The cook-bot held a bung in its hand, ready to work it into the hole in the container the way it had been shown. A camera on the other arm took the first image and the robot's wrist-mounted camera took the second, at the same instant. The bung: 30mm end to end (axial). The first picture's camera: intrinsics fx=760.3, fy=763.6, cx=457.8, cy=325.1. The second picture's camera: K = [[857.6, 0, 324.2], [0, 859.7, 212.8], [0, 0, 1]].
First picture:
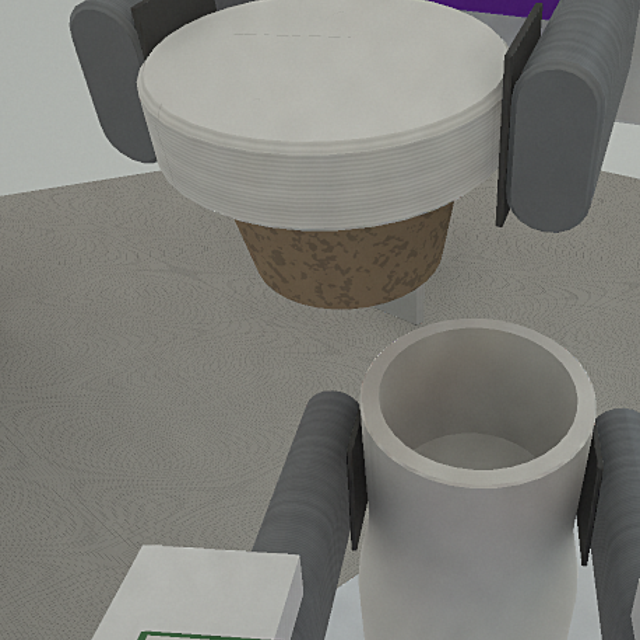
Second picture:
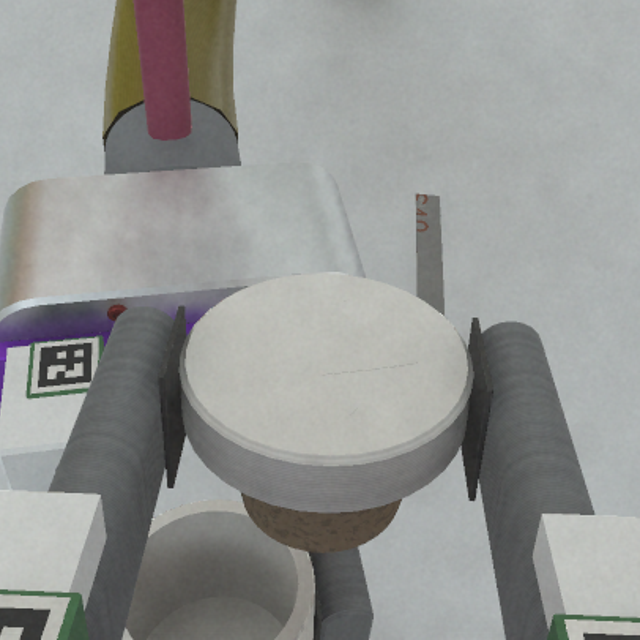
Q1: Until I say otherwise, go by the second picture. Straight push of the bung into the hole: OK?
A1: Not yet. Tilt the bung's rear end 2 degrees to the near side, pivoting on its leading end. Shift the bung 20.9 mm left. Then push it straight in.
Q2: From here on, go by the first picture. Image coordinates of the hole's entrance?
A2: (478, 391)
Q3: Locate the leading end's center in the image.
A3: (350, 248)
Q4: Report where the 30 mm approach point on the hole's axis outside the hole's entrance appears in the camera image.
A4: (486, 245)
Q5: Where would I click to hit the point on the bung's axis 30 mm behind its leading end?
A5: (330, 55)
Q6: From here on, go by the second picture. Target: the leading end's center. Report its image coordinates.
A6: (321, 485)
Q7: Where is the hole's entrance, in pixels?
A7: (209, 583)
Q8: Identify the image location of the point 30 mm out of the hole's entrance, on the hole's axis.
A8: (202, 476)
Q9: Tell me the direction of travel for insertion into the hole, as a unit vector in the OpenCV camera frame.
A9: [-0.03, 0.85, 0.53]
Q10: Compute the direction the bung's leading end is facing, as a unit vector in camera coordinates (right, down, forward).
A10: [-0.03, 0.87, 0.49]
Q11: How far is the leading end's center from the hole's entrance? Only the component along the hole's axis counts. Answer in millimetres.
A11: 26.5 mm
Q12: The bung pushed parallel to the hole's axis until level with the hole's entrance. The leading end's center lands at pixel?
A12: (318, 578)
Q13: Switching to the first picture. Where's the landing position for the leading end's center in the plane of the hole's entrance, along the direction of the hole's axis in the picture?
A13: (360, 374)
